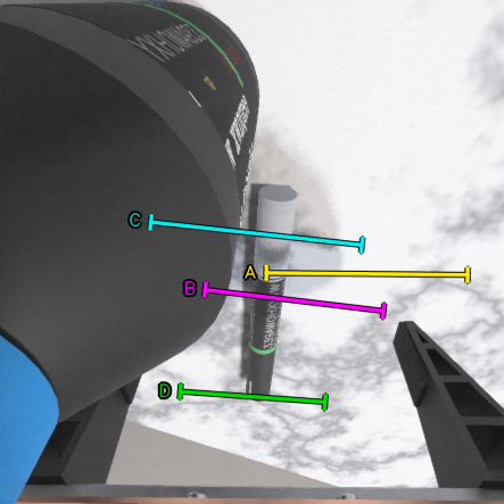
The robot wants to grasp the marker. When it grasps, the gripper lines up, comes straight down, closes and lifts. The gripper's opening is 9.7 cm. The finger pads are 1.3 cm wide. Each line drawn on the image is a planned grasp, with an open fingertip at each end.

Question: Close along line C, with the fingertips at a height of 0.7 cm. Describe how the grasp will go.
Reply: It's held firmly, and lifts cleanly.
